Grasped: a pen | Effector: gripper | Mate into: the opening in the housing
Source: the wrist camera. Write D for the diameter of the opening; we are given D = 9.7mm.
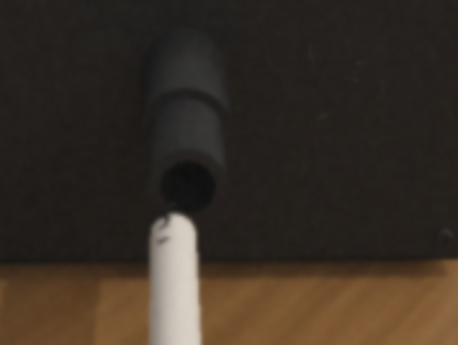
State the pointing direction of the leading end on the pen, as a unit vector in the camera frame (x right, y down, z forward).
[-0.04, -0.57, 0.82]
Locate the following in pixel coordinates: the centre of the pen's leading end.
(172, 204)
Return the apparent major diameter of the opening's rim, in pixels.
56
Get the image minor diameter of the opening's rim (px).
52
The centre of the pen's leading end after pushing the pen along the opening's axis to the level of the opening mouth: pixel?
(172, 204)
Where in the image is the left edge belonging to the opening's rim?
(160, 188)
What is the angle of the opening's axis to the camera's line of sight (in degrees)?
22.7
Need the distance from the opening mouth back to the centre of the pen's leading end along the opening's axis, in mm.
0
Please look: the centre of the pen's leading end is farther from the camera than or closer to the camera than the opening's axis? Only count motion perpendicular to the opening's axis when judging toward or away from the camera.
Farther
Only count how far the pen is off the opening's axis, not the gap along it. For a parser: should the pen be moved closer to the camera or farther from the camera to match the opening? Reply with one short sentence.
It should be moved closer to the camera.
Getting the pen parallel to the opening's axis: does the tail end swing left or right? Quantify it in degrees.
0.0°
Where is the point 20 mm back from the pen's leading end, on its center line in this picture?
(173, 254)
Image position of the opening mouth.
(188, 187)
